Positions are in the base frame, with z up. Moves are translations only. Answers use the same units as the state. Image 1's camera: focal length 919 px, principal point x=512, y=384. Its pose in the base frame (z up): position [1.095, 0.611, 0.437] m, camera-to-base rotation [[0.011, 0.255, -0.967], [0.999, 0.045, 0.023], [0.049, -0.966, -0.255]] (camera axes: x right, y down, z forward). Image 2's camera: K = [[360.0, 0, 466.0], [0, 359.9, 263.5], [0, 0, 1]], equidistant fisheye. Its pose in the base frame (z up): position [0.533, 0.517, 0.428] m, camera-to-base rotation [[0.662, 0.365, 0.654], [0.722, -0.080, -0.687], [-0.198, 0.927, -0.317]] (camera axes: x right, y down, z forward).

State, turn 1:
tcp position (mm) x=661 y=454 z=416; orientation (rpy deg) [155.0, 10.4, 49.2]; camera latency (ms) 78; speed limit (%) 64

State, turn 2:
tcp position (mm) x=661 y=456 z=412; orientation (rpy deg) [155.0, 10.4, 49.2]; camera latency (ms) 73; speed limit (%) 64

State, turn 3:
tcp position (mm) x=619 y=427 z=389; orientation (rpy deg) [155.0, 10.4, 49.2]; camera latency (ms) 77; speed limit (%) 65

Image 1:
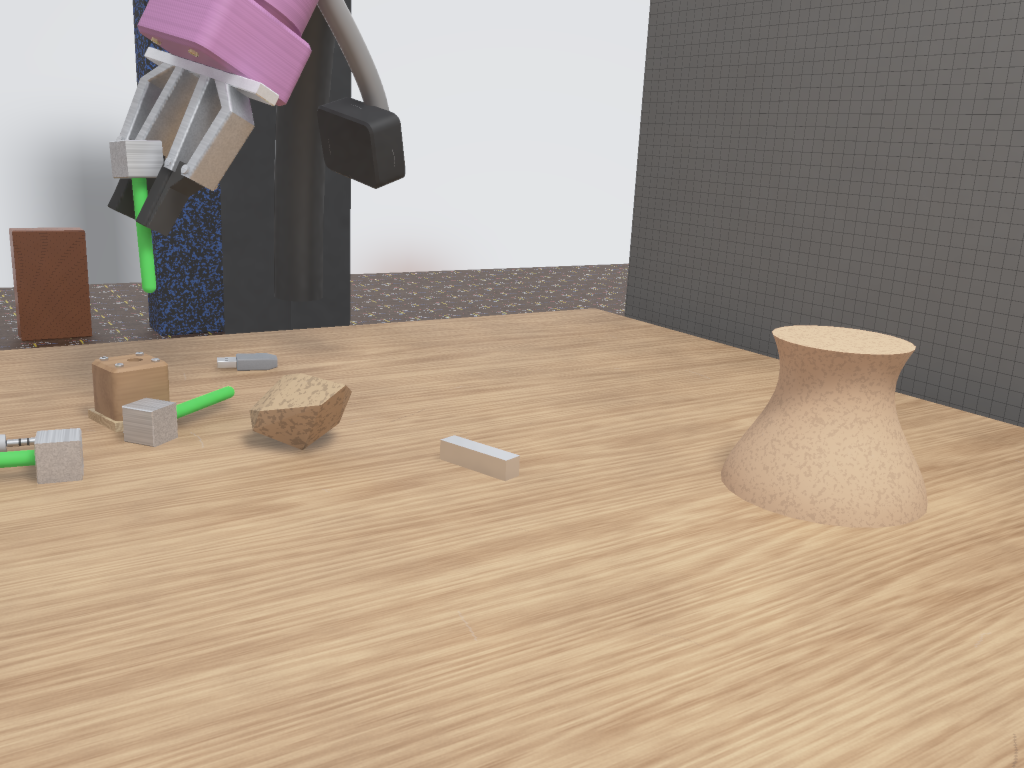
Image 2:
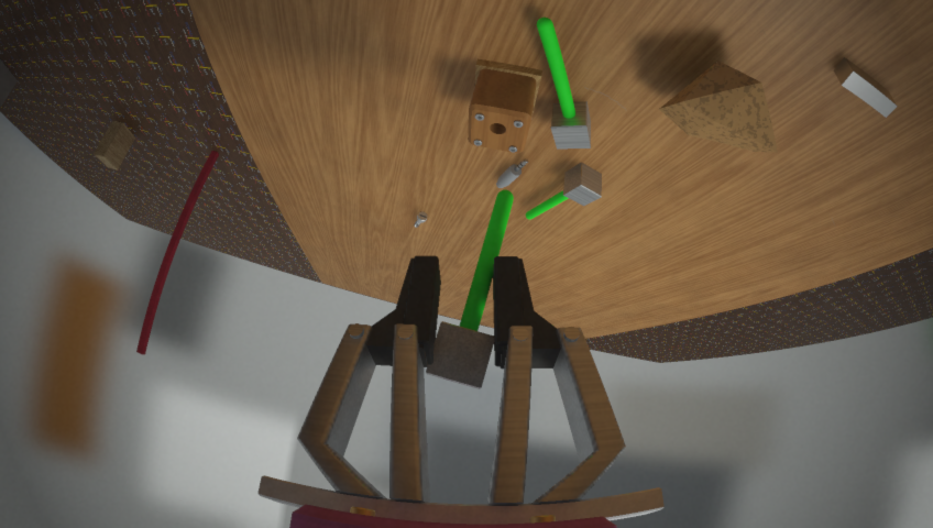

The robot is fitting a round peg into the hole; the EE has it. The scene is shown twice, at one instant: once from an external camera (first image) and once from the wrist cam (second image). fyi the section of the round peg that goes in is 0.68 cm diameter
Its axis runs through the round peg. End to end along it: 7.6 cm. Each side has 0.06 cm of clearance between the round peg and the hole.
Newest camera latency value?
77 ms
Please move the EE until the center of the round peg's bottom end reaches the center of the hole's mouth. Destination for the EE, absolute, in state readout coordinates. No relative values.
x=617 y=417 z=353
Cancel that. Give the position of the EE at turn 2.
x=661 y=456 z=412
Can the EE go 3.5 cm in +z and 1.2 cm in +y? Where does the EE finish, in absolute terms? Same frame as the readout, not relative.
x=619 y=439 z=424
